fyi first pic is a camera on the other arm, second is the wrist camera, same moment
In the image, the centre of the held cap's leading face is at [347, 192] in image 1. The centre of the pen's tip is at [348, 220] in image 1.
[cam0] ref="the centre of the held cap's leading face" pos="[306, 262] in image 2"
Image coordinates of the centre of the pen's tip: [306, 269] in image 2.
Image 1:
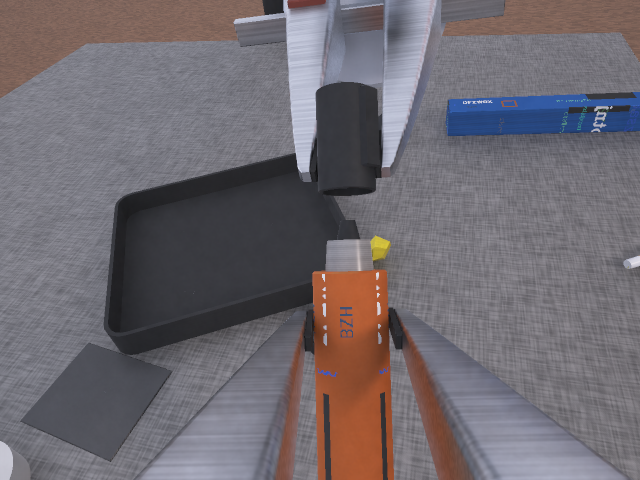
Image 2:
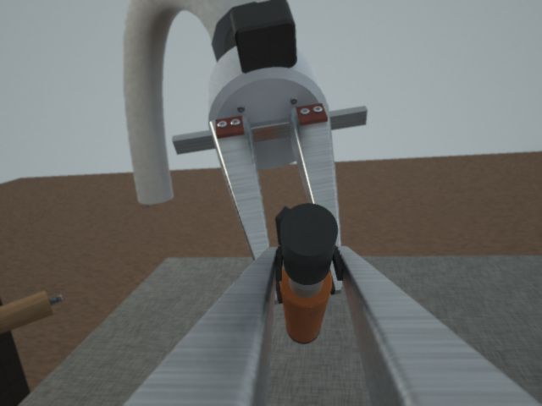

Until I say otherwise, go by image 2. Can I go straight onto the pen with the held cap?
Yes. It's lined up and straight, so guide it straight on.
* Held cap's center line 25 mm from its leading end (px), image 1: [344, 109]
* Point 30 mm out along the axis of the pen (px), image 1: [344, 120]
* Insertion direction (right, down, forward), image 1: [0.03, 1.00, -0.05]
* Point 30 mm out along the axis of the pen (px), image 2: [308, 239]
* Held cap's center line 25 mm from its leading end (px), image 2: [308, 235]
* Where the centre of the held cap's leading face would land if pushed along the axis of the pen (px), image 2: [306, 269]
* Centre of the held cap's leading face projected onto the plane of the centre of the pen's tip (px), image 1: [348, 220]
